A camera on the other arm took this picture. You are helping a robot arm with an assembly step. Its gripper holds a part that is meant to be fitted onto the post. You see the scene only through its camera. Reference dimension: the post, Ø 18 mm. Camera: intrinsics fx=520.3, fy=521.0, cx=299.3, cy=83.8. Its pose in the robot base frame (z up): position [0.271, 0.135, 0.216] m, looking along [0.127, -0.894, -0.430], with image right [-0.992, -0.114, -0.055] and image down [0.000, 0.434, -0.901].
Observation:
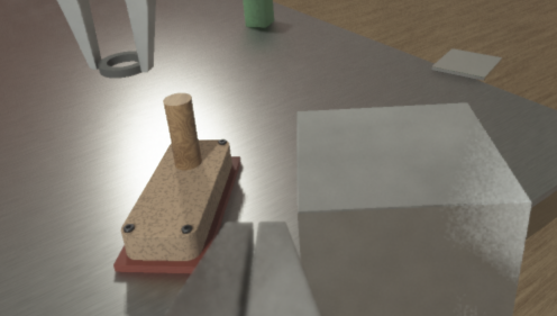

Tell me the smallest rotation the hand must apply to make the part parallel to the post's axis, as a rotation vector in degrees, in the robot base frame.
[0, 0, 0]

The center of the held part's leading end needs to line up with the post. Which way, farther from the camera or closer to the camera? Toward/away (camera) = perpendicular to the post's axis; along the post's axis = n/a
closer

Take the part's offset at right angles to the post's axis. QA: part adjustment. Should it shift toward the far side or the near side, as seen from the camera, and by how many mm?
Near side, 21 mm

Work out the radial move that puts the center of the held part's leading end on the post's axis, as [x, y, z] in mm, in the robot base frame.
[-33.6, 7.0, 0.0]

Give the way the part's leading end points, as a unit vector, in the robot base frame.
[0.00, 0.00, -1.00]

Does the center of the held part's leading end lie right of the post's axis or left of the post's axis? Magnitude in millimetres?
left, 27 mm

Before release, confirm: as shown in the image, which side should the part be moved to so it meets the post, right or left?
Right

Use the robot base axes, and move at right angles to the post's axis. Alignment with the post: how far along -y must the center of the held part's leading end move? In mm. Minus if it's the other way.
-7

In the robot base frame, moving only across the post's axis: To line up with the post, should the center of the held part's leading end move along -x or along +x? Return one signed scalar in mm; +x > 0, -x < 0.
-34
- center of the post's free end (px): [177, 99]
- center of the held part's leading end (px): [125, 68]
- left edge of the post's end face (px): [162, 101]
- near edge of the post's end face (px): [179, 105]
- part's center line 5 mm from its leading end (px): [124, 60]
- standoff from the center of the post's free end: 18 mm
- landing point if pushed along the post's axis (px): [131, 93]
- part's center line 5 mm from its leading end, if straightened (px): [124, 60]
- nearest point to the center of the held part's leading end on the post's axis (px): [172, 72]
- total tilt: 0 deg
